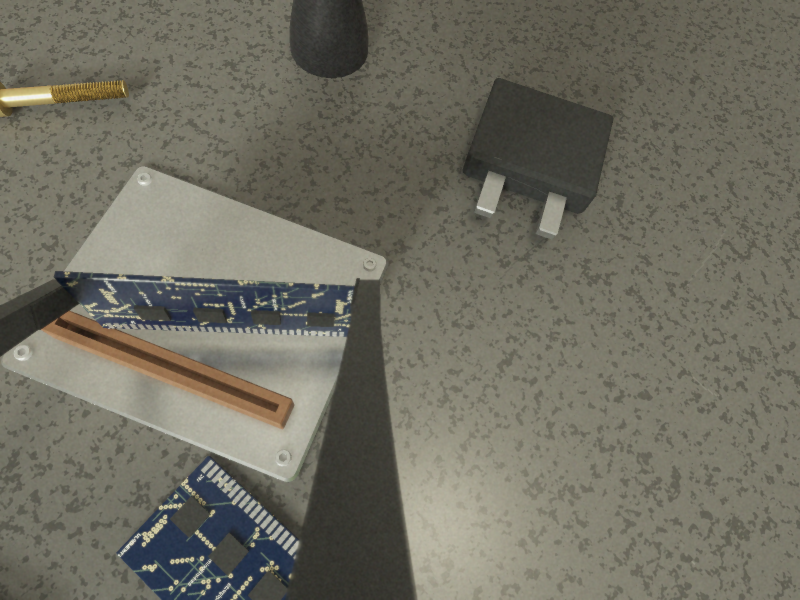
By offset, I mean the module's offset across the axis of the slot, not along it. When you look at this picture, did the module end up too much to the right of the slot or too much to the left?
right
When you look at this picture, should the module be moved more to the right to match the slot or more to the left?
left
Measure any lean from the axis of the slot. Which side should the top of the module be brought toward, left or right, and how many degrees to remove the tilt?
Left, 3°
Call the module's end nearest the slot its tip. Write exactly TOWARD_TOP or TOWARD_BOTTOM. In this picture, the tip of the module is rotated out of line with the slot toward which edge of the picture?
TOWARD_BOTTOM
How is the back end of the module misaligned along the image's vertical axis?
Tilted up
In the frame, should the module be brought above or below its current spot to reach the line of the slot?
Below
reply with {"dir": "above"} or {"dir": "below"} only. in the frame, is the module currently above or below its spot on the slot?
{"dir": "above"}
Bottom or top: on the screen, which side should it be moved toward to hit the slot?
bottom
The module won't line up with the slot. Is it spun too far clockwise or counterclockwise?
It's spun 21° too far counterclockwise.
